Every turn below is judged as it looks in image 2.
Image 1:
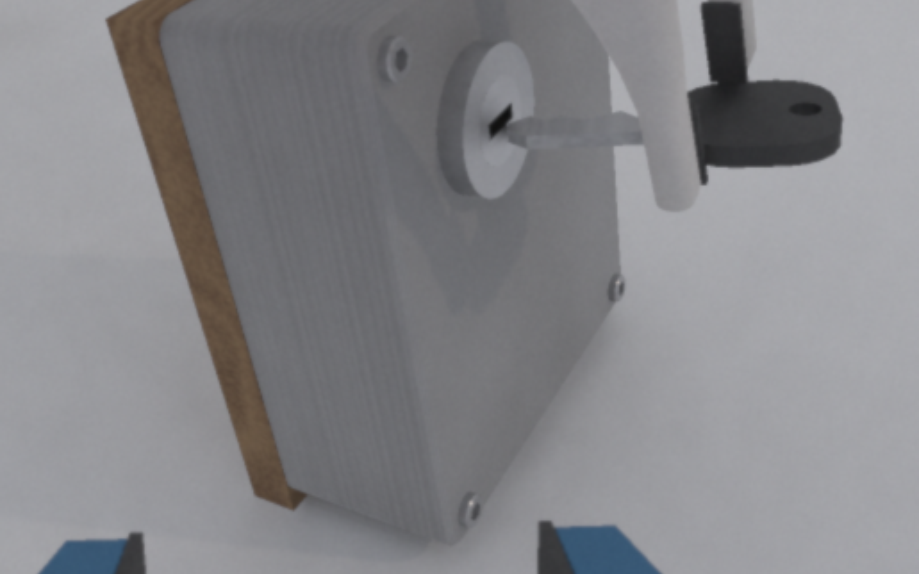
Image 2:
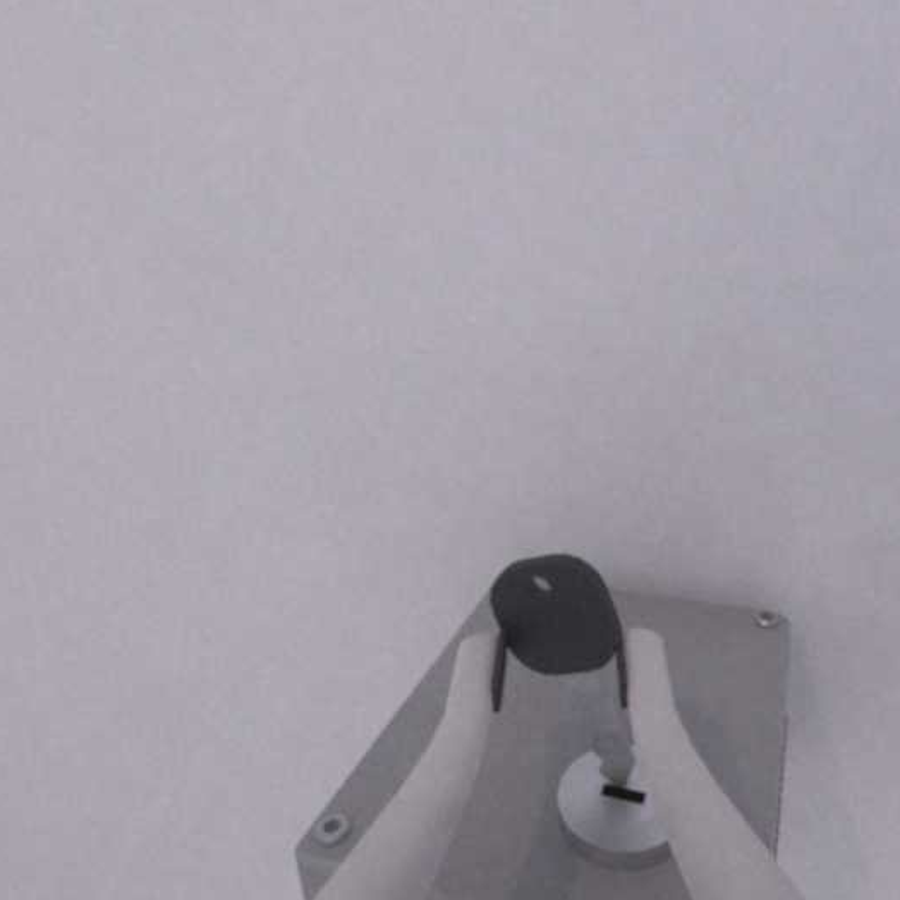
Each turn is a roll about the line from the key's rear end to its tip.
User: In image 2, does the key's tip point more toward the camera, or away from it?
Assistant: away
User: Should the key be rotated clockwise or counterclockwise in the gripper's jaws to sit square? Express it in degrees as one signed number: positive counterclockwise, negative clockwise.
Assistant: 20.5
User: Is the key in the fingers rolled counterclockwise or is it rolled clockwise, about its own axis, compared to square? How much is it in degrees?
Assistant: 20.5 degrees clockwise
